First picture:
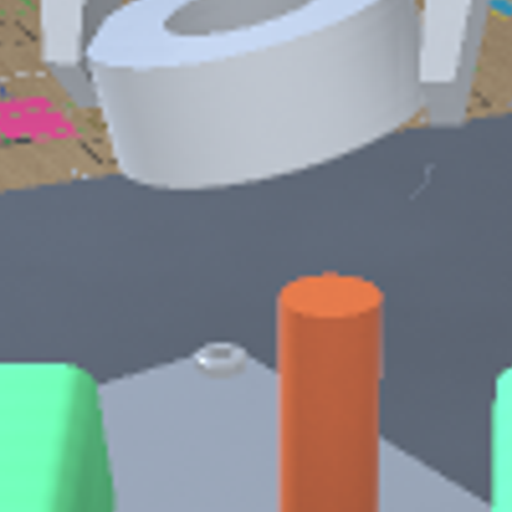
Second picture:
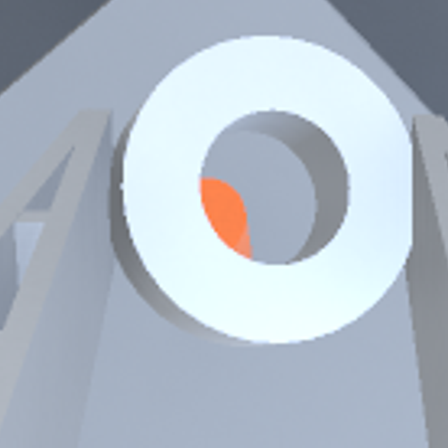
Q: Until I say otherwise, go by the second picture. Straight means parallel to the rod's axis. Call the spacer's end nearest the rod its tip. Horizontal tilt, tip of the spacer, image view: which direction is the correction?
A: Right
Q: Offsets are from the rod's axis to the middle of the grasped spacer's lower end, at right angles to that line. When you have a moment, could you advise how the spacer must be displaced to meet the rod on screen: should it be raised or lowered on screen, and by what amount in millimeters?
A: Raised, 1 mm
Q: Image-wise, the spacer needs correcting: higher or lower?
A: Higher
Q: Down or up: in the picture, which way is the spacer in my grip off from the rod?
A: down
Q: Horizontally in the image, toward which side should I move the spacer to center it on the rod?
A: The left.
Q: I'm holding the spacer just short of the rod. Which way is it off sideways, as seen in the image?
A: Right.
